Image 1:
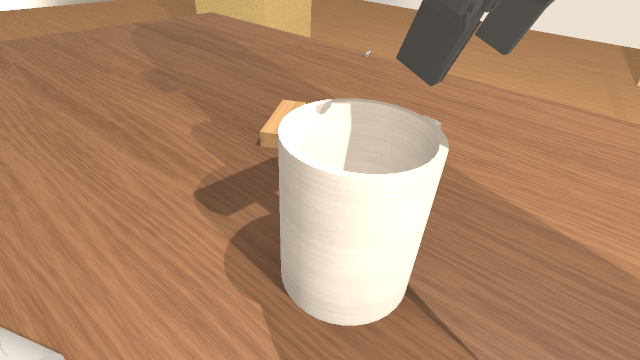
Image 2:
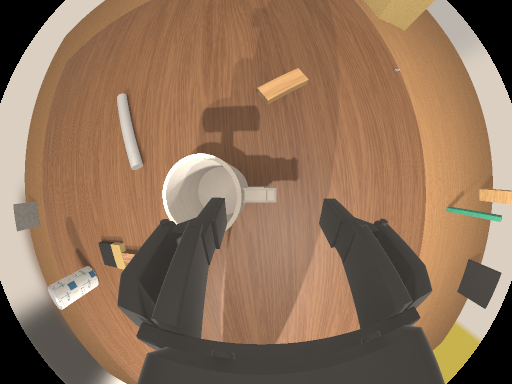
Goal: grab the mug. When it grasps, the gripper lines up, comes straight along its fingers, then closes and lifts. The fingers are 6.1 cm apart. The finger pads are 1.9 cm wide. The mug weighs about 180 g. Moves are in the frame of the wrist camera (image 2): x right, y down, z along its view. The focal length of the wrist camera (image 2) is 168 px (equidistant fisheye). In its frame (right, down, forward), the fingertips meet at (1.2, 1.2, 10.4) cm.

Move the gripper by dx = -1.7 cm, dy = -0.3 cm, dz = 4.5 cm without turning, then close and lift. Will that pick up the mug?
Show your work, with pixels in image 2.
Open fingertips: (216, 201) and (284, 202)
Their height above the table: 6.2 cm
Way in: clear.
The fingers overlap it by 2.7 cm from their tips.
Width at the pads: 4.1 cm
Once gripped, the pads press on it about 10° from head-on.
Weight: about 180 g
Center of mass: (220, 193)
The pads can hold that.
Answer: Yes
